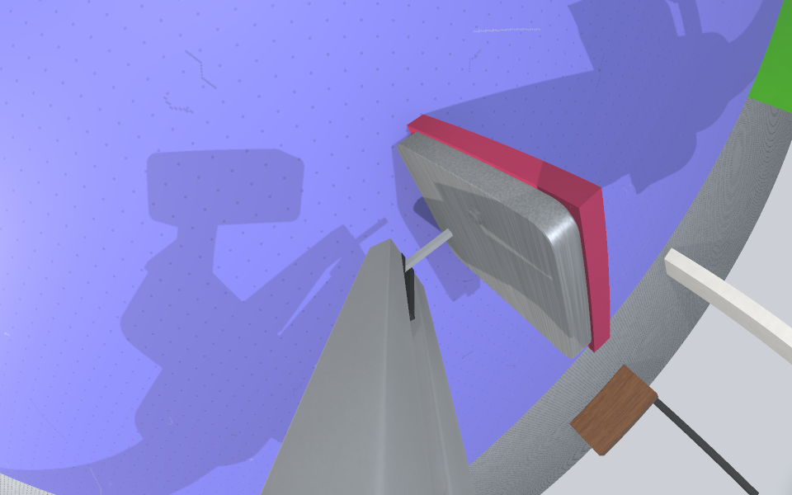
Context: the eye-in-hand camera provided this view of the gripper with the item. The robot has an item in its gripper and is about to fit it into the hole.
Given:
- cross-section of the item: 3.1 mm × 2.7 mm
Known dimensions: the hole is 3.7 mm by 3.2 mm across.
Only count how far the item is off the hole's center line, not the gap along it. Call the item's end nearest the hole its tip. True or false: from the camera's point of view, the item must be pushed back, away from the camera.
True

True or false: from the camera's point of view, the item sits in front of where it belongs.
True

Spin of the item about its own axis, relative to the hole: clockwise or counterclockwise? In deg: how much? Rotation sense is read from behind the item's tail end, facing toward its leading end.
Hard to tell from this view: somewhere between 4° counterclockwise and 49° counterclockwise. I'd look again from closer, or from another side.

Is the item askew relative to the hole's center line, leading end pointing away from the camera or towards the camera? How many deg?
0°

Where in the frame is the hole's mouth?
(472, 218)

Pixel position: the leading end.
(450, 232)

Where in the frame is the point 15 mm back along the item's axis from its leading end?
(410, 262)

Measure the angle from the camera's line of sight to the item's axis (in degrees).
78°

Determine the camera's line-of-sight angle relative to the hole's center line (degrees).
74°

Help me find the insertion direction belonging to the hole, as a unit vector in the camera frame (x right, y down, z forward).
[0.80, -0.60, 0.08]

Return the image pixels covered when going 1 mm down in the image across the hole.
3.2

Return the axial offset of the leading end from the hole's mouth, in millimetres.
8.9 mm

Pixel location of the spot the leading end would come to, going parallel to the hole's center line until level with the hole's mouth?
(472, 214)

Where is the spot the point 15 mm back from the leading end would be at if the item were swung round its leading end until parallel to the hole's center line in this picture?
(410, 262)

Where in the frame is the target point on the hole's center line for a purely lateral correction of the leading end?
(450, 235)

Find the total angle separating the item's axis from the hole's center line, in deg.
0°

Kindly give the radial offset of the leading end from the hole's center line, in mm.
2.8 mm
